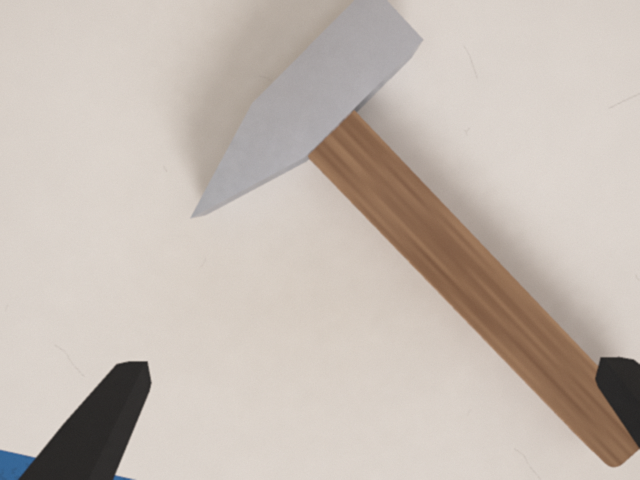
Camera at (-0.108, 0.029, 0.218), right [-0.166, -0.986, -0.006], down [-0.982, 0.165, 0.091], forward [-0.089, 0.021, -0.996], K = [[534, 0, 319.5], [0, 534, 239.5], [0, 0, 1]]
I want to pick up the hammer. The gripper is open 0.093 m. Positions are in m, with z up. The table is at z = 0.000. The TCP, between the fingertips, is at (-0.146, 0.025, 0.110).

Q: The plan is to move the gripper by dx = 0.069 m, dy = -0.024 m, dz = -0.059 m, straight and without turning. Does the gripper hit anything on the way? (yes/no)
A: no
